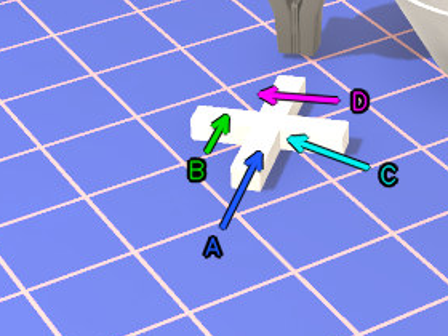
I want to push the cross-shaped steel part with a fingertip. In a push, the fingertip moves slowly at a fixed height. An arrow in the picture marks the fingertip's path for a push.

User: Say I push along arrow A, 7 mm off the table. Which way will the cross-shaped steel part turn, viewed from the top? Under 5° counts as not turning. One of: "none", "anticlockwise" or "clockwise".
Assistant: none
